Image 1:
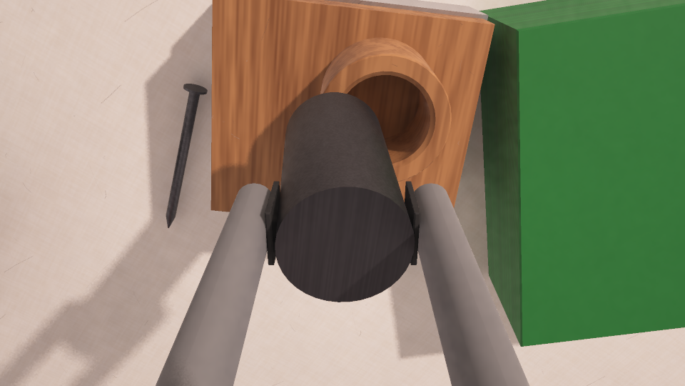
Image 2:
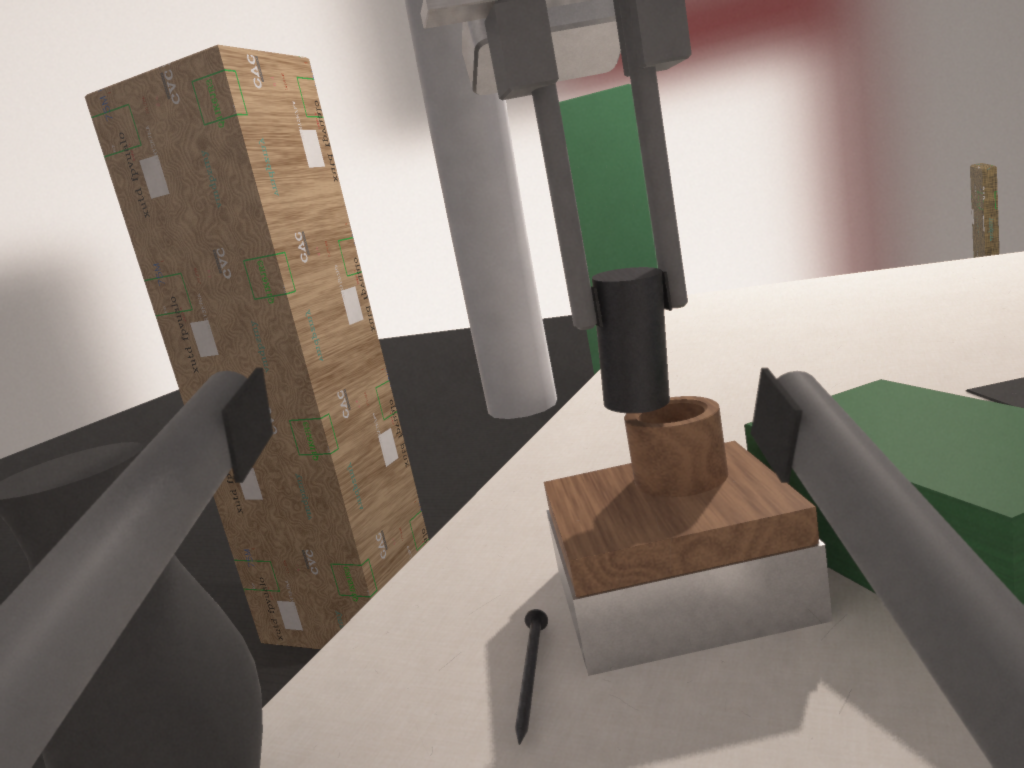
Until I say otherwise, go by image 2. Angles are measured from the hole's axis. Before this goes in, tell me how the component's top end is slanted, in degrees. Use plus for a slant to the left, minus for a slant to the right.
-4.5°
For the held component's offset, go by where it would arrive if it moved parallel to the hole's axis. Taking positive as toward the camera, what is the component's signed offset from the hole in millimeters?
+6.9 mm
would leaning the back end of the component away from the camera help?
yes
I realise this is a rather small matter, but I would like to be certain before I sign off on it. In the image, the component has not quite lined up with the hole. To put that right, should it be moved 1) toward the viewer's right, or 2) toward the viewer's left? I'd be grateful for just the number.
1
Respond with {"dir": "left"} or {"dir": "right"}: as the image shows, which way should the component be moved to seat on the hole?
{"dir": "right"}
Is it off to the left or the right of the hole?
left
